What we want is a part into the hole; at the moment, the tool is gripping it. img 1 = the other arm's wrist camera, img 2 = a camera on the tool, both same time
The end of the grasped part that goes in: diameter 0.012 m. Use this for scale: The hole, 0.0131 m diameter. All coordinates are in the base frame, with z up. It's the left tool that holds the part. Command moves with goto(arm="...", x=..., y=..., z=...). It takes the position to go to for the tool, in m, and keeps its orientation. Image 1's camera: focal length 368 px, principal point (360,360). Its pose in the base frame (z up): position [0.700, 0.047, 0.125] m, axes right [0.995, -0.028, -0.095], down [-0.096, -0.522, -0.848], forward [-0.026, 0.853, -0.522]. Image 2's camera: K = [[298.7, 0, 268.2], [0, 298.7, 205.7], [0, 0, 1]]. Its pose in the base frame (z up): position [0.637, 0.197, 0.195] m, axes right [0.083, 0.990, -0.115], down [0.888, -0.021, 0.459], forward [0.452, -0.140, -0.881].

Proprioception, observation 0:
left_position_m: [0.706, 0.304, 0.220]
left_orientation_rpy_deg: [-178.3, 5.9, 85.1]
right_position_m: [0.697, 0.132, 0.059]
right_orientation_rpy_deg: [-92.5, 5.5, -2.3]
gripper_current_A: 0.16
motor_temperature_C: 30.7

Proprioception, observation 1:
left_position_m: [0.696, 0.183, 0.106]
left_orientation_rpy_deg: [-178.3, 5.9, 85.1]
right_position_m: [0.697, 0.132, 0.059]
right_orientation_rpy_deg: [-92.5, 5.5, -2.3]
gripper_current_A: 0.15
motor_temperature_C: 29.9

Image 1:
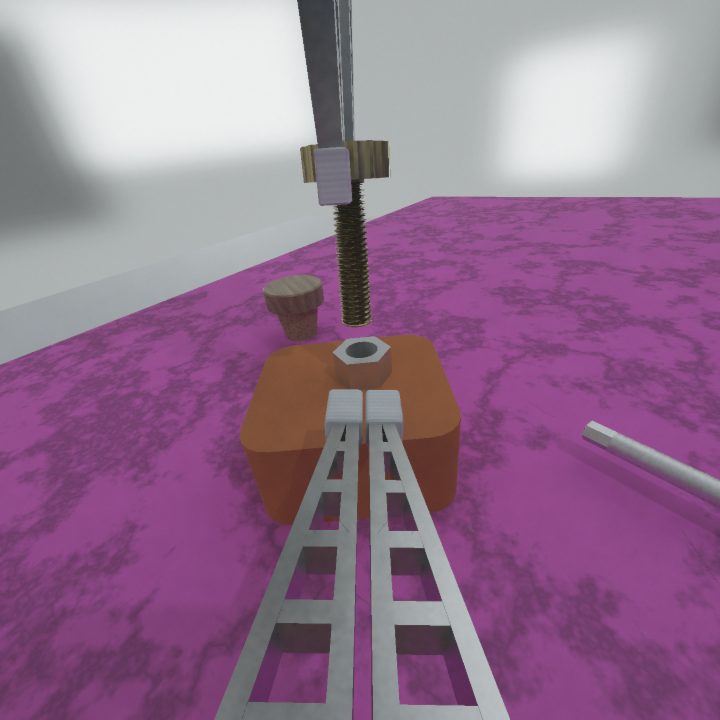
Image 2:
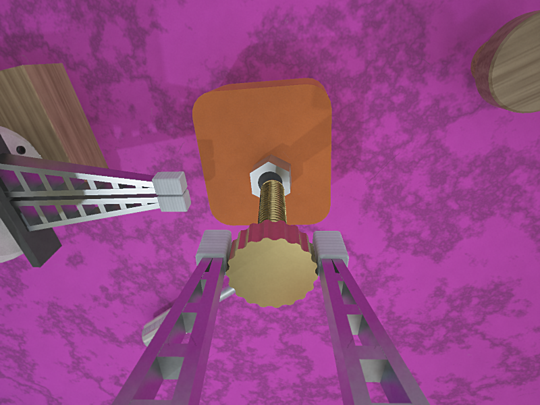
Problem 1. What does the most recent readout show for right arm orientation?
[-92.5, 5.5, -2.3]
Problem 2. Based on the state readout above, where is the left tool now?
[0.696, 0.183, 0.106]
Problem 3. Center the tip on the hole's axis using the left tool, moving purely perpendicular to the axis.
goto(arm="left", x=0.697, y=0.181, z=0.106)
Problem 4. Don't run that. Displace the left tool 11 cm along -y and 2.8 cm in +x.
goto(arm="left", x=0.724, y=0.073, z=0.106)
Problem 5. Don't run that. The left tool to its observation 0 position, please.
goto(arm="left", x=0.706, y=0.304, z=0.220)
